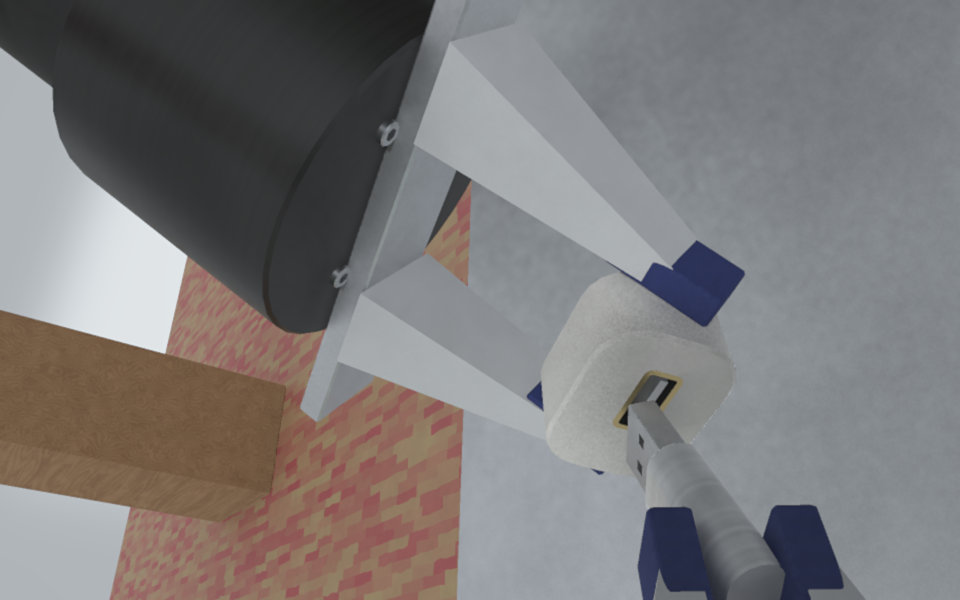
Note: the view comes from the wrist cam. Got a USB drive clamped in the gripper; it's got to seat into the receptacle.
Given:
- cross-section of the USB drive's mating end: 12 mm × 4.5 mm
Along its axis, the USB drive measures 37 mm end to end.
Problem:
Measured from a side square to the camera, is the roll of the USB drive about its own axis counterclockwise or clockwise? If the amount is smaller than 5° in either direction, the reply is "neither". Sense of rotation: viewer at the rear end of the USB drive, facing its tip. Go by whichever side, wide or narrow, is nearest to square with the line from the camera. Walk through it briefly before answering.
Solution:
Across its tip, its midline runs from [626, 433] to [652, 428]
Square to the camera, that would run from [628, 438] to [651, 423]
So it's rolled about 29° clockwise
Answer: clockwise

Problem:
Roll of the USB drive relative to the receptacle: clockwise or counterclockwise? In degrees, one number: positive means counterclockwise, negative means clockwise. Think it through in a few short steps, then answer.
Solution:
Across its tip, its midline runs from [626, 433] to [652, 428]
Matched to the receptacle, that would run from [627, 429] to [651, 432]
So it's rolled about 21° counterclockwise
Answer: 21

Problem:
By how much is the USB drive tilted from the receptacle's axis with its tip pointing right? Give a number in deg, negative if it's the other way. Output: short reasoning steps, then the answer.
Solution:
Tip at [639, 430]
30 mm back along its center line: [727, 563]
If it were straight, that would be at [671, 594]
The difference has a component of 61.2 px right
At about 7.46 px/mm, that's 61.2 / 7.46 = 8.2 mm
Its rear end leans asin(8.2 / 30) = 16° that way, so its tip points left
Answer: -16

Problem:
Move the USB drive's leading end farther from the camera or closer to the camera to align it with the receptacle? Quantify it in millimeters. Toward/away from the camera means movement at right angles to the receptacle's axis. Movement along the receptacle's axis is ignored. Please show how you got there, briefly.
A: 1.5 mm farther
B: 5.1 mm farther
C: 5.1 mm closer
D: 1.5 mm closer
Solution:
Tip at [639, 430], receptacle at [647, 402]
Gap along the axis ≈ 4.5 mm
Pushed straight in, it lands at [635, 411]
Its miss has a component of 6.1 px farther from the camera
Scale that way ≈ 4.07 px/mm
Offset = 6.1 / 4.07 = 1.5 mm
Answer: D

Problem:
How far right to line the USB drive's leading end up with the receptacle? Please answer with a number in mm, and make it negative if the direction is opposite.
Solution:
2.1

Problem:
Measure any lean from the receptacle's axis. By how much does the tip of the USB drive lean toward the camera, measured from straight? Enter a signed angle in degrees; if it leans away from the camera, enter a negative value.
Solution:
-7°

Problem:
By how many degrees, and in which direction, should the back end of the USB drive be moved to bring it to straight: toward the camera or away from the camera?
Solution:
7°, away from the camera

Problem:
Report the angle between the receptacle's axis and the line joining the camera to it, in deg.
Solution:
47°

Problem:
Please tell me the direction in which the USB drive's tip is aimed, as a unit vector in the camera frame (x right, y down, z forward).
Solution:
[-0.24, -0.46, 0.85]

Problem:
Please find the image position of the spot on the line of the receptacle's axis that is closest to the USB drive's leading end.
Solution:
[651, 422]
